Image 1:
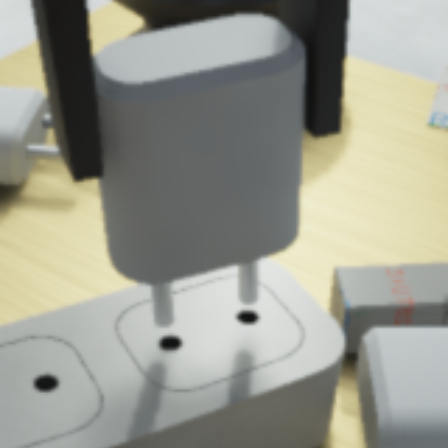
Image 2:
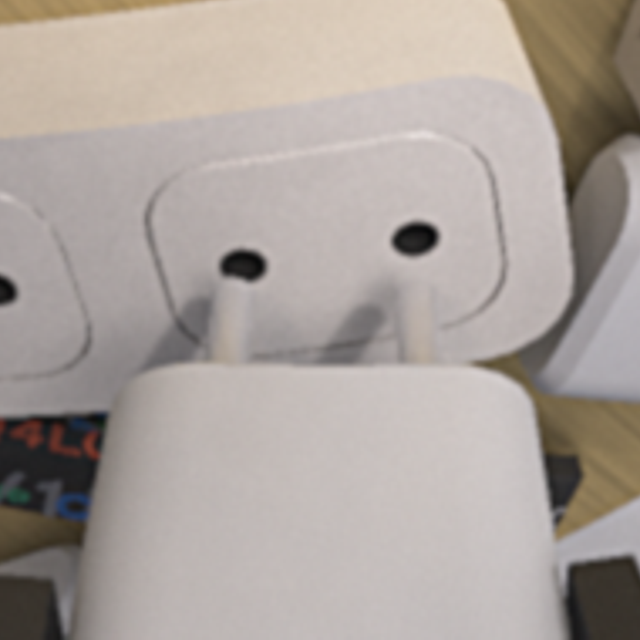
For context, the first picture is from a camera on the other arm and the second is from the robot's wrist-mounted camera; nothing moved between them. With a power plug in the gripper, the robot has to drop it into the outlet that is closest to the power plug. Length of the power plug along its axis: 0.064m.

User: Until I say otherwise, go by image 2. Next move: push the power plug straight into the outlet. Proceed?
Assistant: Not yet. Swing the power plug's rear end 4 degrees right and 3 degrees to the near side, pivoting on its leading end. Turn it 9 degrees counterclockwise, as seen from its rear end. Shift the power plug 0.1 cm right. Then push it straight in.

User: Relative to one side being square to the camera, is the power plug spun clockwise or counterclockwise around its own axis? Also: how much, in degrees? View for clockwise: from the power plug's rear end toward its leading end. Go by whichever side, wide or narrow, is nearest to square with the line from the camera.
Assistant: Counterclockwise, 1 degree
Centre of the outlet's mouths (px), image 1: x=209, y=330
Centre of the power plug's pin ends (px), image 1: x=206, y=311
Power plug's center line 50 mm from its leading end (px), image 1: x=198, y=115
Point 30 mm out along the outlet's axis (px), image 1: x=213, y=217
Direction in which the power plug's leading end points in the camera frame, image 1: [0.07, 0.80, 0.59]
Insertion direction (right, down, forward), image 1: [0.02, 0.84, 0.54]
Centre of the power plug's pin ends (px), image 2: x=324, y=290
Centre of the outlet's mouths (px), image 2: x=329, y=253
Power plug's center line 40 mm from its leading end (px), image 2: x=319, y=593
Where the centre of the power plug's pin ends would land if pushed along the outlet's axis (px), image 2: x=321, y=256
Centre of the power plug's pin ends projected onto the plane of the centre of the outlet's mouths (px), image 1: x=206, y=331
